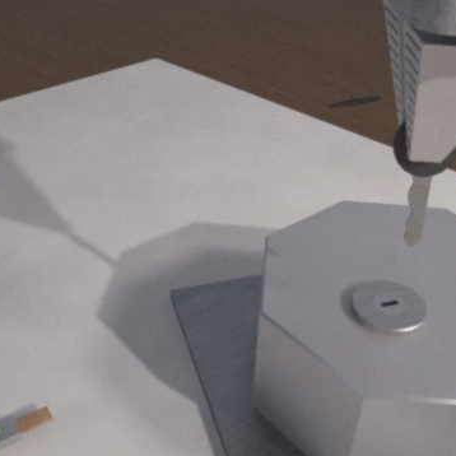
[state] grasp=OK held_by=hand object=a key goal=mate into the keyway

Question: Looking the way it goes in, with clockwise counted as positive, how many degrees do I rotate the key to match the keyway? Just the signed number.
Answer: -21
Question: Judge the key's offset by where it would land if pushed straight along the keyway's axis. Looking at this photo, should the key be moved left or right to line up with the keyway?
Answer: It should be moved left.
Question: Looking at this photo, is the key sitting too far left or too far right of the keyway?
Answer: It's sitting too far right.
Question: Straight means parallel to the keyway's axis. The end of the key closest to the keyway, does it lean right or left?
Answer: It leans right.
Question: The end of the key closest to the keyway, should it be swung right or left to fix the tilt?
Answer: It should be swung left.
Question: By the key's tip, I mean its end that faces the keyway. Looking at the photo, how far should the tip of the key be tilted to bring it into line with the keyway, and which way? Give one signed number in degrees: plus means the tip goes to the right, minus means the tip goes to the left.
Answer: -5°
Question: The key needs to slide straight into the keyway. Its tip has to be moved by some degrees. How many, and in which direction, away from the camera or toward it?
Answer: 7 degrees, away from the camera.
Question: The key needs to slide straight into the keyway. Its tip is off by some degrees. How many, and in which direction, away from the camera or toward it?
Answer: 7 degrees, toward the camera.
